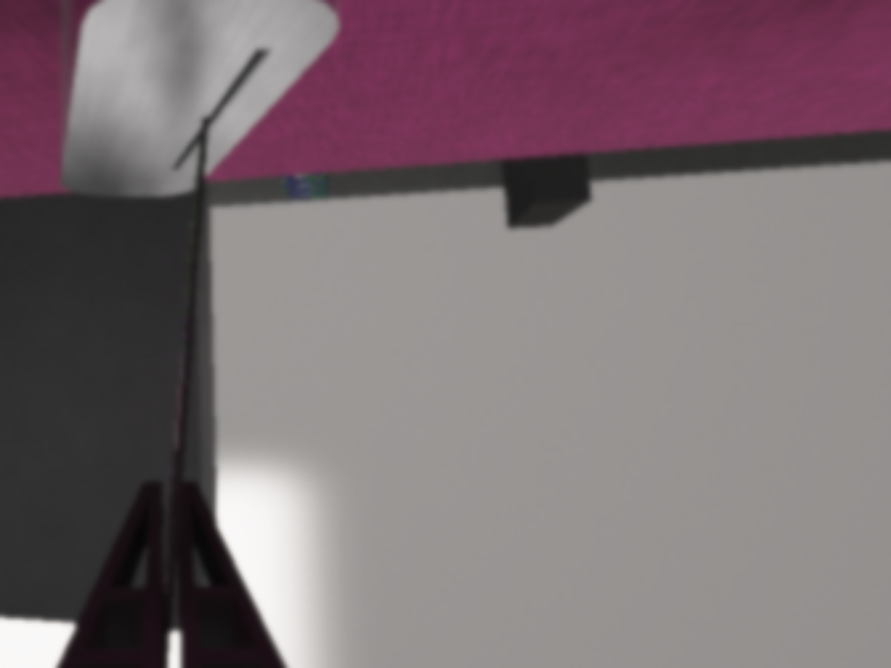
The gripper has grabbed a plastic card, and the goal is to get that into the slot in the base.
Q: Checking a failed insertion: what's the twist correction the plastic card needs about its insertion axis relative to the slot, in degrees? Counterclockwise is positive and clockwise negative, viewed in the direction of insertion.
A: -10°

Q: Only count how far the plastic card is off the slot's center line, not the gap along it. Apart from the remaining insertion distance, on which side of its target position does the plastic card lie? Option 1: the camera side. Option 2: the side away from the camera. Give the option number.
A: 2

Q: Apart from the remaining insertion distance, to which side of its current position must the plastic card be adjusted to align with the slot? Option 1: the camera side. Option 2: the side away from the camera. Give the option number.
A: 1

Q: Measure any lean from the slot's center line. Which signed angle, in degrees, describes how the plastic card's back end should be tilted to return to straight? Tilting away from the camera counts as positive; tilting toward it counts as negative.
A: +5°

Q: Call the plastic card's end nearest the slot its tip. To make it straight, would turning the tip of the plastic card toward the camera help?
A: Yes

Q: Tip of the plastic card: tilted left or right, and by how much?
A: Right by 5°

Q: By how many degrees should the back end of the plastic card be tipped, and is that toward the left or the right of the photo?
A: 5°, toward the right.

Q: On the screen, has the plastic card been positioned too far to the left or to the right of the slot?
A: It has been positioned too far to the left.

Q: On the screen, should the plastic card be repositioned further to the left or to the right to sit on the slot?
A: It should be repositioned further to the right.

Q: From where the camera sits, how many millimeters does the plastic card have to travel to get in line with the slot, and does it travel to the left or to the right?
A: 2.1 mm, to the right
